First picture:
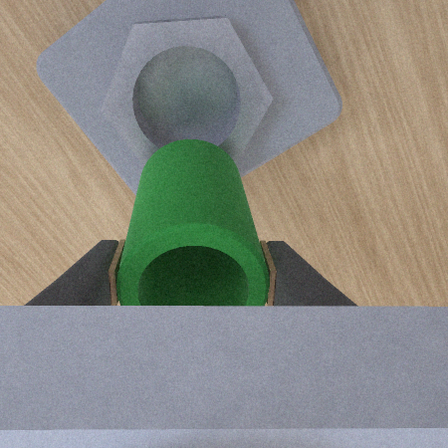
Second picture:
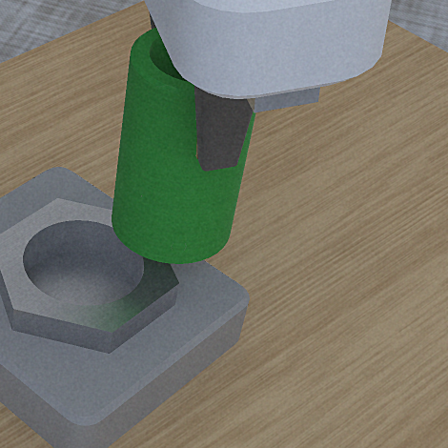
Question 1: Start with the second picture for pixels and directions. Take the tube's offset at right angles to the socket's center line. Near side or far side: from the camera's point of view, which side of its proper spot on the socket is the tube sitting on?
Far side
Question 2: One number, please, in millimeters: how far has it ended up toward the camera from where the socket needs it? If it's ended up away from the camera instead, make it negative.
-10.6 mm
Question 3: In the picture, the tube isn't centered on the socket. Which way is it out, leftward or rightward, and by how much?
Rightward, 25.6 mm
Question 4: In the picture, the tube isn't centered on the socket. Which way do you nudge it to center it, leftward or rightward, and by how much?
Leftward, 25.6 mm
